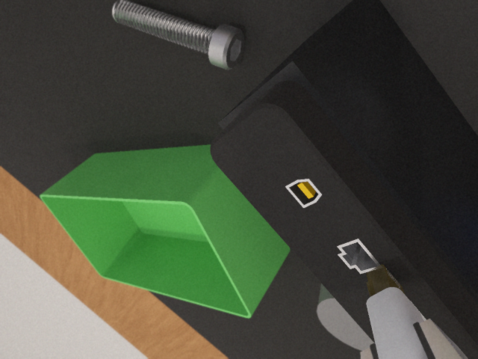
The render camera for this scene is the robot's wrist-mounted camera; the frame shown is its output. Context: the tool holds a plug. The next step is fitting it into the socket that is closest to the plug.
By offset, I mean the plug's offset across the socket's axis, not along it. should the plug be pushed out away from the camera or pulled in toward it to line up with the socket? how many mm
pulled in toward the camera, 5 mm
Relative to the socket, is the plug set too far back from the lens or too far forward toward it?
Too far back from the lens, 5 mm.
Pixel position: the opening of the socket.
(359, 256)
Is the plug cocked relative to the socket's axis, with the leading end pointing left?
yes
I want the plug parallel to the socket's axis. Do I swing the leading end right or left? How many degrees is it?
16 degrees right
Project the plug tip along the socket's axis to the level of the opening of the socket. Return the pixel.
(385, 274)
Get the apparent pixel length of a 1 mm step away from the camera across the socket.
2.0
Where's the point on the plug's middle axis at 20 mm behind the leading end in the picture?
(396, 320)
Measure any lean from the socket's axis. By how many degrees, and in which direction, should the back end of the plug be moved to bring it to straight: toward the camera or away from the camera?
14°, away from the camera
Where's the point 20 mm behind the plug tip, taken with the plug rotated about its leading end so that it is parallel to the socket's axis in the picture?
(374, 326)
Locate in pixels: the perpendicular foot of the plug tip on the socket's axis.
(358, 261)
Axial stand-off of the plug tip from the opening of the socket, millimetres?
3 mm
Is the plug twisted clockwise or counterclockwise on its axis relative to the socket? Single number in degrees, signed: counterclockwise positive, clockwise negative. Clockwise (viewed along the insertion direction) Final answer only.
0
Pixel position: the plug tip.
(383, 279)
